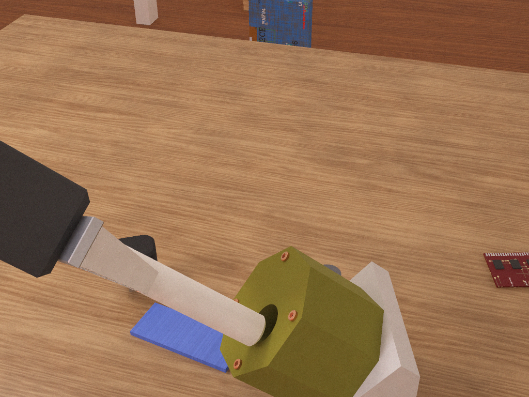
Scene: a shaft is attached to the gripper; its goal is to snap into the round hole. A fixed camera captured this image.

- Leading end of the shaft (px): [257, 331]

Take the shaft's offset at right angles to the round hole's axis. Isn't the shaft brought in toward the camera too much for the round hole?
Yes

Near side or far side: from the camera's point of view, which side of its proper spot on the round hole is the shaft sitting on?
Near side
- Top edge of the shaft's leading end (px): [264, 319]
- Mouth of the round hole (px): [264, 323]
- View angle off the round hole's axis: 60°
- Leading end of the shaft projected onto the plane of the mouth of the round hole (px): [262, 334]
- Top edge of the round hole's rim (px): [273, 304]
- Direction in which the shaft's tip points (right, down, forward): [0.82, 0.47, 0.32]

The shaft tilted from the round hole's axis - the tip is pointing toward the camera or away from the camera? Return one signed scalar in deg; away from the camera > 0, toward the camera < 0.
-6

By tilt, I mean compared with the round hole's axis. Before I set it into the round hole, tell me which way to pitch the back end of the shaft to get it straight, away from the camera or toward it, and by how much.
Toward the camera by 6°
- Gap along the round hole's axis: 3 mm
